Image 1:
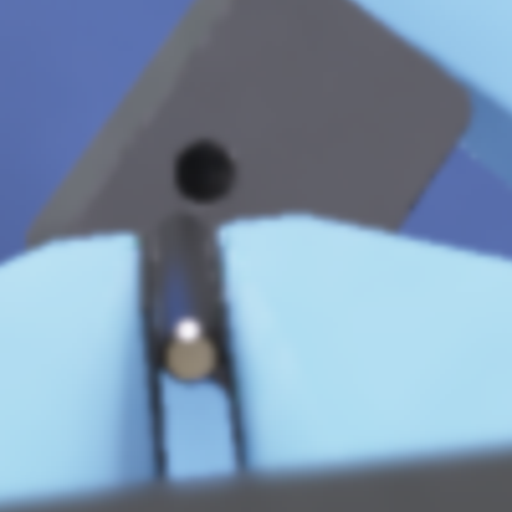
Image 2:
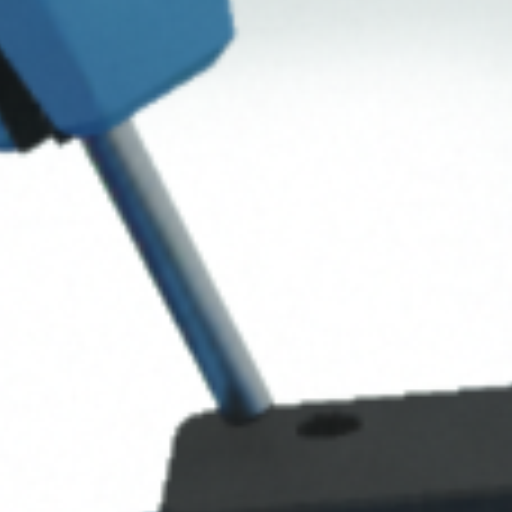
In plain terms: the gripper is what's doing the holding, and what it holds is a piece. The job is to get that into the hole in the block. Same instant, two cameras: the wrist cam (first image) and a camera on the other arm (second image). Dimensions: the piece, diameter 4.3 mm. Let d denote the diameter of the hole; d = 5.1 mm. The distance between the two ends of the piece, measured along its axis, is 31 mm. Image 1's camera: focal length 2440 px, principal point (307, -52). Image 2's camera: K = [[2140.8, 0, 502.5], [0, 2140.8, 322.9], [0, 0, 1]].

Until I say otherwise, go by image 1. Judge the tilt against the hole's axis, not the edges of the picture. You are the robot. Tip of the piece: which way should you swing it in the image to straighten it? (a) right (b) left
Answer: b
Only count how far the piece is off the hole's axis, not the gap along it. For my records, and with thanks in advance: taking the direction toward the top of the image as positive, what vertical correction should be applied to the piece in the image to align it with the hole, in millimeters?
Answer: +5.1 mm
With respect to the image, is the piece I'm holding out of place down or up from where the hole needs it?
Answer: down
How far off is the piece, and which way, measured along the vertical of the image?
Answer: 5.1 mm toward the bottom
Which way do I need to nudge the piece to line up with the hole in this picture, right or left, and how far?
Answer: Right, 2.3 mm
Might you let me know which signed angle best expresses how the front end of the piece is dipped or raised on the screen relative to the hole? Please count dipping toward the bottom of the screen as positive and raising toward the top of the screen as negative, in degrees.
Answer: -16.4°
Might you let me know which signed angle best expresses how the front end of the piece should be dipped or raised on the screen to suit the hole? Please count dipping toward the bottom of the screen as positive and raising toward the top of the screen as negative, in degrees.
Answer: +16.4°
